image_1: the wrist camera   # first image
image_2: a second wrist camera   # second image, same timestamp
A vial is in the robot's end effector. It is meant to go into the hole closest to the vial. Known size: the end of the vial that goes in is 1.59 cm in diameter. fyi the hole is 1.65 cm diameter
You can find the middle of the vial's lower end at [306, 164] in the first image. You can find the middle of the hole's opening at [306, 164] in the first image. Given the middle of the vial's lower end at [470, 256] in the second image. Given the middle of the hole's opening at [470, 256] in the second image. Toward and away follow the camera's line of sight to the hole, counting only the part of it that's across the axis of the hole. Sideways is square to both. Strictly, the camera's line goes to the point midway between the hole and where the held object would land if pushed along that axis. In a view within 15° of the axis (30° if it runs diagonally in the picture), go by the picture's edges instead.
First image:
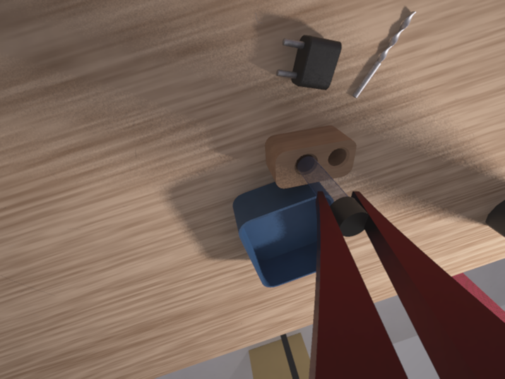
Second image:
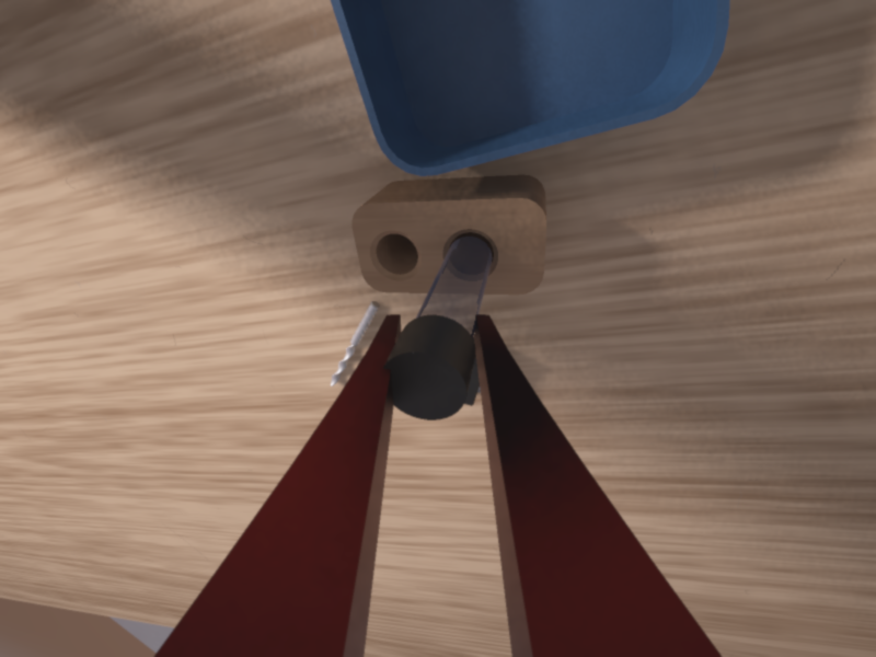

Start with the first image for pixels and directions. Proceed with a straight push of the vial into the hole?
Yes. It's lined up and straight, so push it straight in.

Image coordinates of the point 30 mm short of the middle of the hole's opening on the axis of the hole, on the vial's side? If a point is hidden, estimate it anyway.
[322, 184]

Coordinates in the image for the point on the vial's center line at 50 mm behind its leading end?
[336, 201]

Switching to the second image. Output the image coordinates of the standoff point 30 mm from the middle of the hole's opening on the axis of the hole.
[456, 295]

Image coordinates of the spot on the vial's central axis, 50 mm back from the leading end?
[442, 332]

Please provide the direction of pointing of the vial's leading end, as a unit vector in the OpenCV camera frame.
[0.21, -0.54, 0.82]

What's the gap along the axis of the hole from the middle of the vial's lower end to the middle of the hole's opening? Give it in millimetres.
0.2 mm

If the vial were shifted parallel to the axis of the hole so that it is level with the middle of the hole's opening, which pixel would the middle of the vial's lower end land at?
[470, 256]

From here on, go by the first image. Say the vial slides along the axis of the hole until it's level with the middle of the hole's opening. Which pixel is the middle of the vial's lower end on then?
[306, 164]
